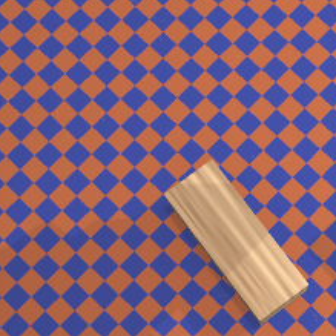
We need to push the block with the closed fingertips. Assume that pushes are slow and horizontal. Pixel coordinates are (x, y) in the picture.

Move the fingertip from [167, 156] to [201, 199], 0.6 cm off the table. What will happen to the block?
It slides along with almost no turn.
